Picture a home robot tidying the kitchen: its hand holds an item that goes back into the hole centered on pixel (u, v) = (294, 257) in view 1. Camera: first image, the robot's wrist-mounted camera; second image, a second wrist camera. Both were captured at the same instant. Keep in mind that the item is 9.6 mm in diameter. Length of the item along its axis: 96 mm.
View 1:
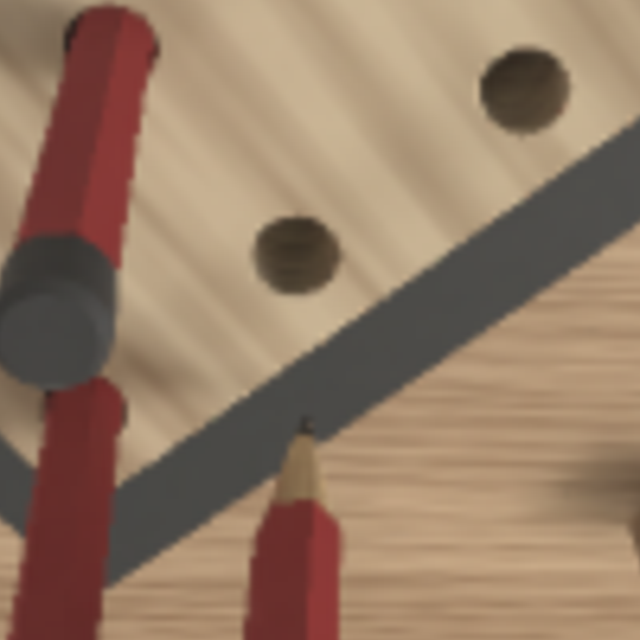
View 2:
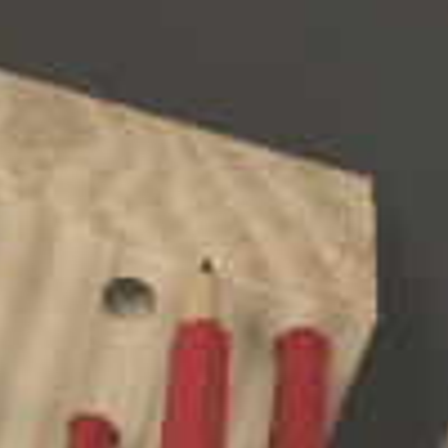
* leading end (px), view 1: (305, 419)
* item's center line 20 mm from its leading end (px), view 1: (298, 519)
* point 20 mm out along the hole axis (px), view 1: (300, 341)
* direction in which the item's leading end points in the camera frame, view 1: [0.00, -0.46, 0.89]
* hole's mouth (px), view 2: (129, 302)
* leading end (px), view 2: (207, 261)
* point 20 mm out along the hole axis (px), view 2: (109, 366)
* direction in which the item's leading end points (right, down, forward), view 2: [0.00, -0.46, 0.89]
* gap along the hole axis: 5 mm
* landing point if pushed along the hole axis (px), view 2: (210, 247)
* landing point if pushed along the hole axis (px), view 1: (304, 398)
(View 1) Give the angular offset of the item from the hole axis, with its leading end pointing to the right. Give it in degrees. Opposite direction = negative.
+5
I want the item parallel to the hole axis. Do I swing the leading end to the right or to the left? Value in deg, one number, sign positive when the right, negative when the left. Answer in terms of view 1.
-5
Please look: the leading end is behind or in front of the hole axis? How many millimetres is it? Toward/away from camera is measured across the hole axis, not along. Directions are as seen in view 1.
19 mm behind
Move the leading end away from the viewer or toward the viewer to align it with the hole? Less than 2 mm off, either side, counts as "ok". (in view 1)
toward
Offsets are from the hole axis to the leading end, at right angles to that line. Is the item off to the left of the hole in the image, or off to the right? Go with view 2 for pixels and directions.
It's off to the right.
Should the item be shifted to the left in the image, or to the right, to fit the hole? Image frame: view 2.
It should be shifted to the left.
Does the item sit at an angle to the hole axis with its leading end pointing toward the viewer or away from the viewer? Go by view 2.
toward
